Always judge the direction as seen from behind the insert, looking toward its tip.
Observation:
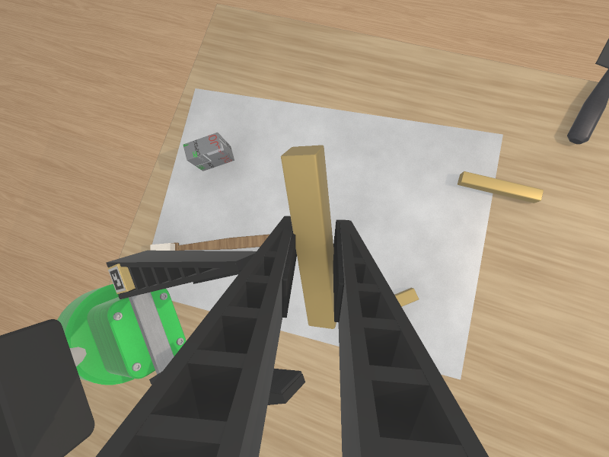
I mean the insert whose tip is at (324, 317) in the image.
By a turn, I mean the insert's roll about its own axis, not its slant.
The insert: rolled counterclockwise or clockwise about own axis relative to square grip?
Clockwise
